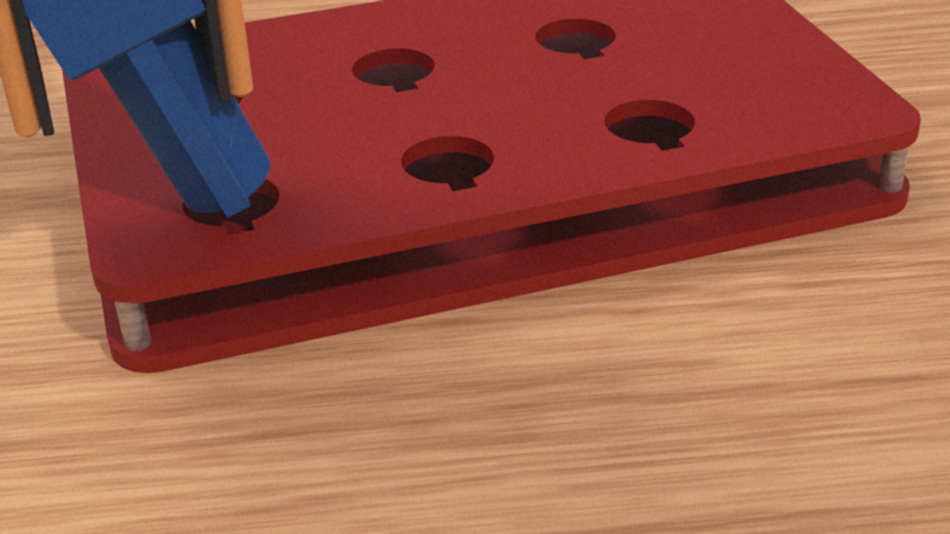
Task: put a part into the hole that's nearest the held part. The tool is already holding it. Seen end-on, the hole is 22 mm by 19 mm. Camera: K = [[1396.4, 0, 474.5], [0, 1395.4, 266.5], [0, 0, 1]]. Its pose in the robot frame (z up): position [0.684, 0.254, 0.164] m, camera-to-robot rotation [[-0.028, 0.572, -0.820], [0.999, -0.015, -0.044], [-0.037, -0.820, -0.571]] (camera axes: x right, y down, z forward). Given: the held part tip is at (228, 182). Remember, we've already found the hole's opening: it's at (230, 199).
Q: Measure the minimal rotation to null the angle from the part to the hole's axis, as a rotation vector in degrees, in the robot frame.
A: [-18, -6, 0]

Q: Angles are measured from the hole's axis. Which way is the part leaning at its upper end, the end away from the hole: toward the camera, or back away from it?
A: Toward the camera

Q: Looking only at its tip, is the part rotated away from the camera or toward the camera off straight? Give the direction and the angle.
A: Away from the camera, 1.5°

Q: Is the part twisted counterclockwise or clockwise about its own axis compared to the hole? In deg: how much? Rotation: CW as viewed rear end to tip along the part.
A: Counterclockwise, 1.9°

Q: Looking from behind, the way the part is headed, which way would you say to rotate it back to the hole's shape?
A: Clockwise.

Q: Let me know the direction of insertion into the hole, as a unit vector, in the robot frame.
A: [0.00, 0.00, -1.00]

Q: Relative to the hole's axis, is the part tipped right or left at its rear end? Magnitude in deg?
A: Left, 18.8°

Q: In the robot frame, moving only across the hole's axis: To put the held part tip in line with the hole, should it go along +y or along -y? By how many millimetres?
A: 0.0 mm

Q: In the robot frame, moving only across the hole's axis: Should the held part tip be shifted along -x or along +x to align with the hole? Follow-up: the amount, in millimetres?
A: 0.0 mm

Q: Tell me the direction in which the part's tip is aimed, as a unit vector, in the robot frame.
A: [-0.10, 0.31, -0.95]
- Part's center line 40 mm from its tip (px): (126, 13)
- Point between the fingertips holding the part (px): (130, 88)
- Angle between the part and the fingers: 19.2°
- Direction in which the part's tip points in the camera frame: [0.34, 0.71, 0.61]
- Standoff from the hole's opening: 4.0 mm
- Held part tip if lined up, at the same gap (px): (228, 182)
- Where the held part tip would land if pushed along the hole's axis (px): (230, 199)
